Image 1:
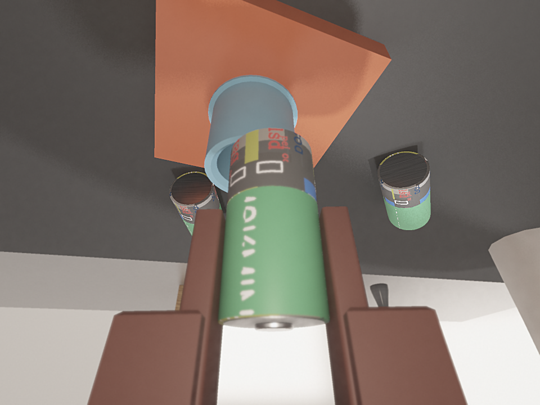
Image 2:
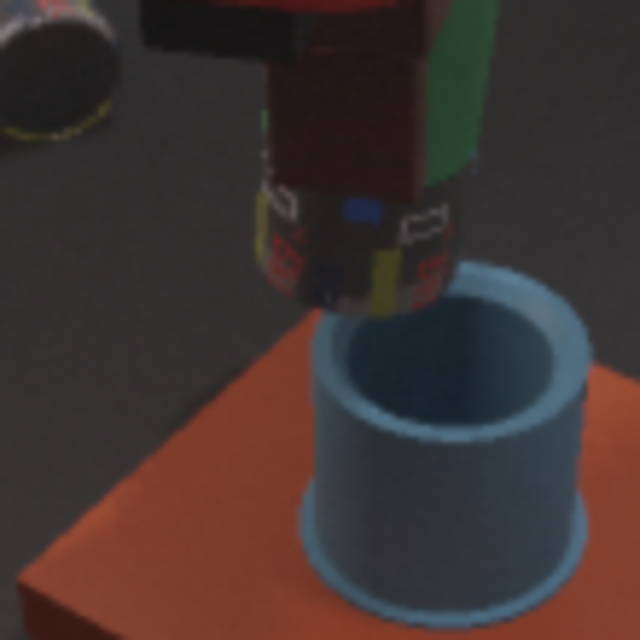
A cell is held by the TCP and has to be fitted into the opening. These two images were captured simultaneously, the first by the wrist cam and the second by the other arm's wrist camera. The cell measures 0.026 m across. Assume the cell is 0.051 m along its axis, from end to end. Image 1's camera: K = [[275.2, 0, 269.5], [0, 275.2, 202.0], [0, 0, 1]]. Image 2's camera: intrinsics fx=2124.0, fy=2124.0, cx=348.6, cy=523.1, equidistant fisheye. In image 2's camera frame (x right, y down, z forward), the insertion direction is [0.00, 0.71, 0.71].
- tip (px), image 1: (271, 156)
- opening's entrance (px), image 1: (251, 170)
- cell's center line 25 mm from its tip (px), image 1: (272, 226)
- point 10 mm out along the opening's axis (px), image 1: (250, 191)
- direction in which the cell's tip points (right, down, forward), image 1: [-0.01, -0.87, 0.49]
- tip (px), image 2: (358, 253)
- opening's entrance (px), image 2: (451, 346)
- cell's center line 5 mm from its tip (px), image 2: (361, 223)
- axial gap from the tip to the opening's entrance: 6.4 mm
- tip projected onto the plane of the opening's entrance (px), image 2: (357, 292)
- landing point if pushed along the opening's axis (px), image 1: (271, 142)
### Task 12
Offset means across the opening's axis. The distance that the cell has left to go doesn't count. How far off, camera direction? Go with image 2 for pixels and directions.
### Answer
10.5 mm too far from the camera.
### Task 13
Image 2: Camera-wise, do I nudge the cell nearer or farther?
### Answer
nearer
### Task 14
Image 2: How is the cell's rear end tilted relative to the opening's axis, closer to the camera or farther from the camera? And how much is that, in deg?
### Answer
1 degree closer
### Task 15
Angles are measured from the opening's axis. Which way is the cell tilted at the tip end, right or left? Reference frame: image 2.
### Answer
Left
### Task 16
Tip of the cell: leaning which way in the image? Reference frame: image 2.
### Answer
Left
